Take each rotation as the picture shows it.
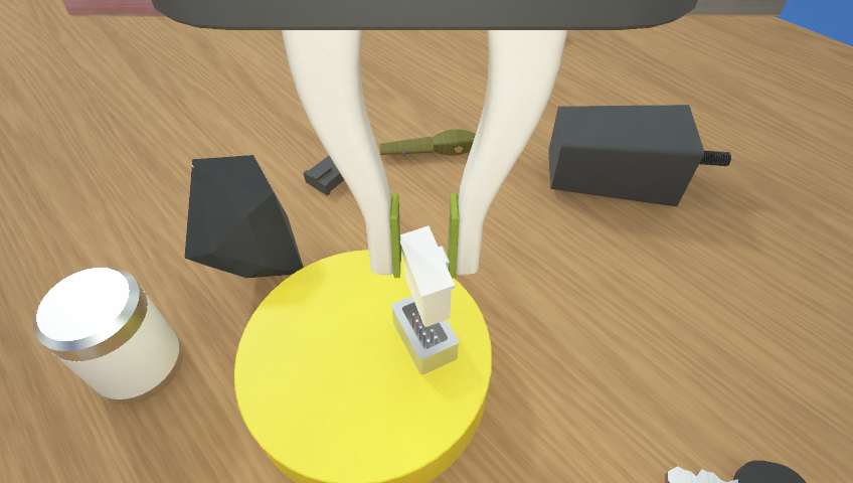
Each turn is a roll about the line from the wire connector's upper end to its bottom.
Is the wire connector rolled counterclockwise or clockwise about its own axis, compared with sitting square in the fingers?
counterclockwise
